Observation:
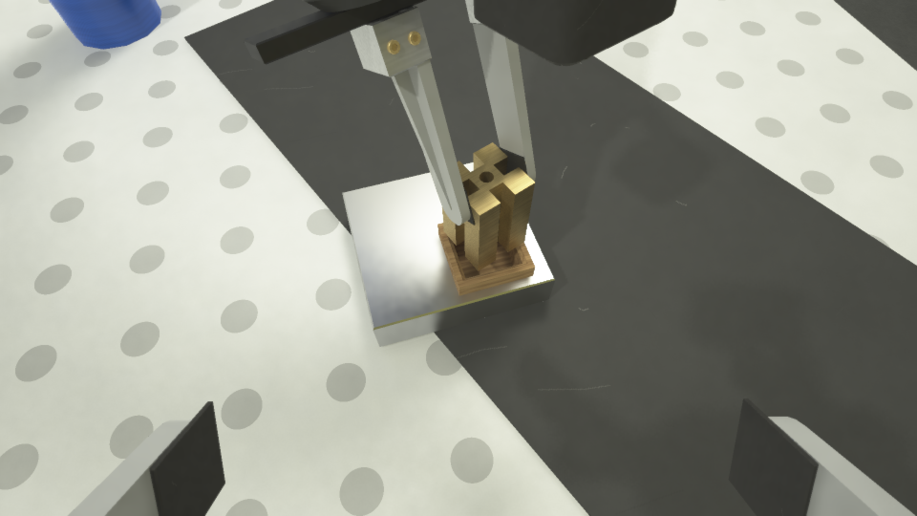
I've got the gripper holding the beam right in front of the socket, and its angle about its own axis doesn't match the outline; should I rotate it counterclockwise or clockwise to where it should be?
Rotate it 19° clockwise.
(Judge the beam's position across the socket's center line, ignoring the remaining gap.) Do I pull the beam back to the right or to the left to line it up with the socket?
right
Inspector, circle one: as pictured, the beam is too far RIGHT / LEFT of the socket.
Left
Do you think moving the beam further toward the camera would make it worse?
No
